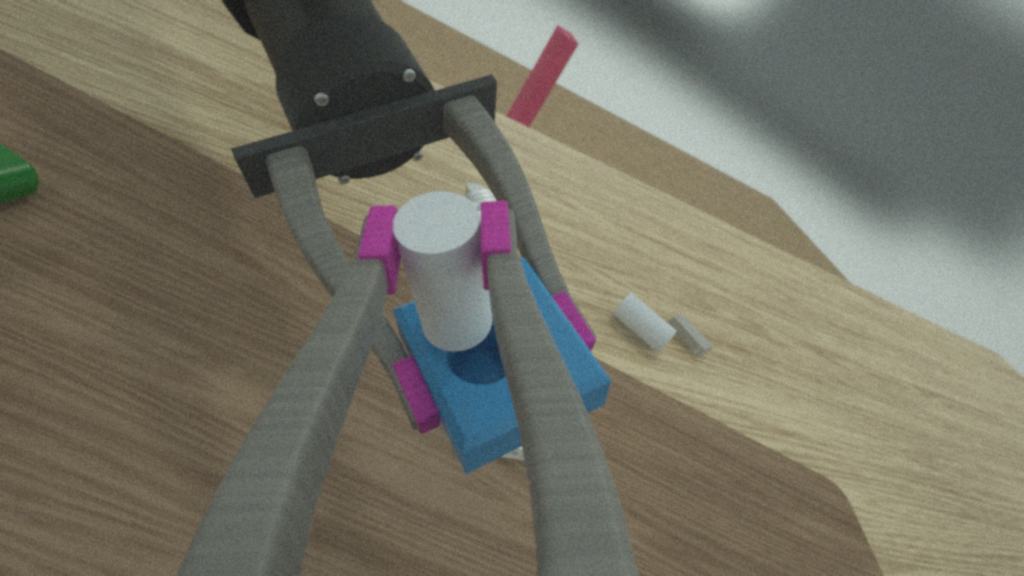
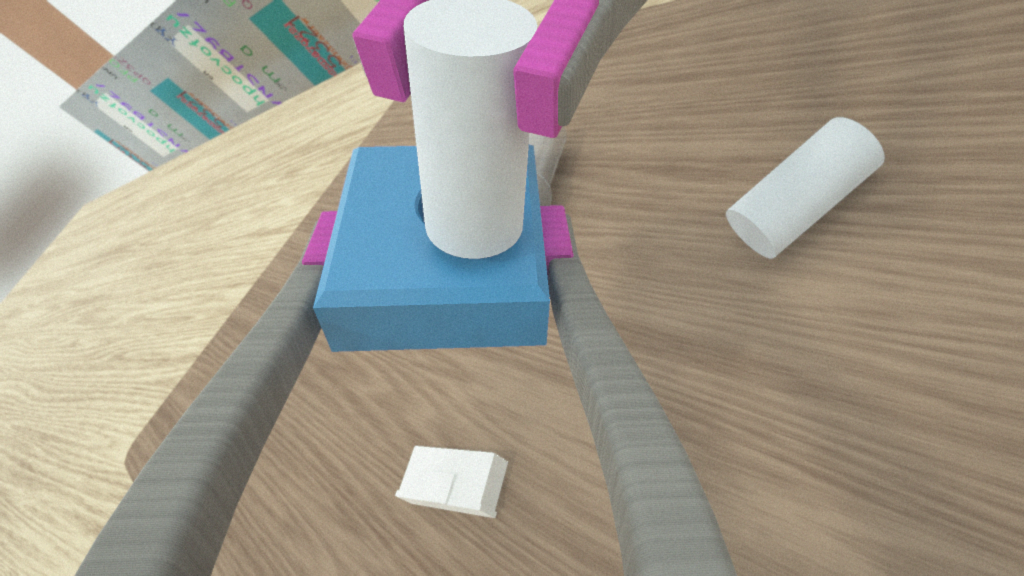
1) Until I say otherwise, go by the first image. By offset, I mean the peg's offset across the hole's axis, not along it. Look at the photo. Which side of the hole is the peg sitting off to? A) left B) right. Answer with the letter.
A
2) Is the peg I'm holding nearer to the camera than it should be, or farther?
It's farther than it should be.
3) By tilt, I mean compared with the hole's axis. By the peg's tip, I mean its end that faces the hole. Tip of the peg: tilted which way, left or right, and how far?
2° to the right
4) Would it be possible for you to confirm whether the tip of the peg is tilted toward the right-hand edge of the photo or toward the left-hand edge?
It is tilted toward the right-hand edge.
